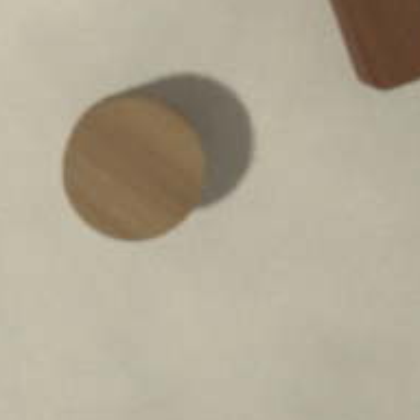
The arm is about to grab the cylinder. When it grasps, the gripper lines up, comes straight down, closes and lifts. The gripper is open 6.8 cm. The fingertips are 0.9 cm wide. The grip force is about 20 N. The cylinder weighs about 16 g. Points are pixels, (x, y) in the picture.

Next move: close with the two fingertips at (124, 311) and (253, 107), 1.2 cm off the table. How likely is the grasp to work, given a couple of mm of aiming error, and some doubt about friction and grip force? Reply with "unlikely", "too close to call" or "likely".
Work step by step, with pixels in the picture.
Way in: clear.
The fingers overlap it by 0.9 cm from their tips.
They only catch its edge, so the first finger pushes it aside.
Answer: unlikely
